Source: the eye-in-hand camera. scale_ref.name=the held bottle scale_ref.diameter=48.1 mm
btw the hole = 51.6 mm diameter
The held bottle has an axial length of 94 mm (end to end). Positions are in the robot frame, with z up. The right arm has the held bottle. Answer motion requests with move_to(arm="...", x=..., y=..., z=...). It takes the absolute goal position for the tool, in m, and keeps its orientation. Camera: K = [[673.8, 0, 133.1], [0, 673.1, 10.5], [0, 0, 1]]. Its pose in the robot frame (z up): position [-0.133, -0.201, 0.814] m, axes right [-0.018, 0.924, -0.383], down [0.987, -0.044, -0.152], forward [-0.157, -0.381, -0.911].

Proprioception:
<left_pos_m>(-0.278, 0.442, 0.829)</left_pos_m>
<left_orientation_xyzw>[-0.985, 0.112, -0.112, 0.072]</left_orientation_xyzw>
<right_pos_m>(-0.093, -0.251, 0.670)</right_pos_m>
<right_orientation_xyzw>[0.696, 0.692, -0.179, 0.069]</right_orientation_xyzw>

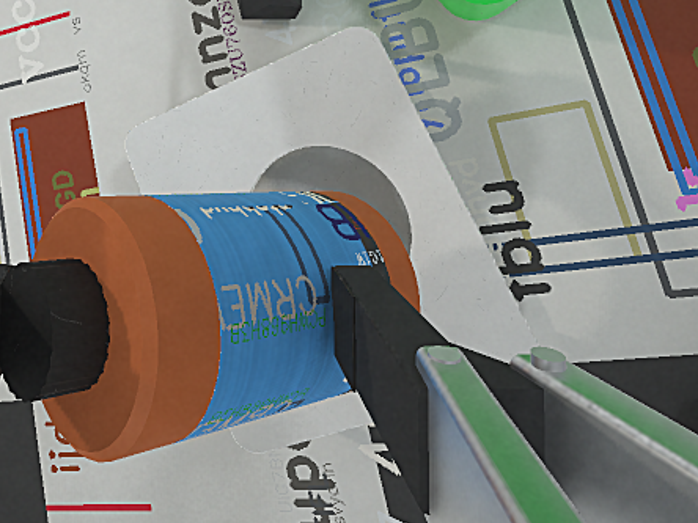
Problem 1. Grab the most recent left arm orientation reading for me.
[-0.985, 0.112, -0.112, 0.072]

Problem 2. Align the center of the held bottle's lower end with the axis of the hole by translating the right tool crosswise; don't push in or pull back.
move_to(arm="right", x=-0.102, y=-0.259, z=0.670)

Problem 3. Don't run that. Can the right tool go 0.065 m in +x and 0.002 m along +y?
move_to(arm="right", x=-0.028, y=-0.249, z=0.670)
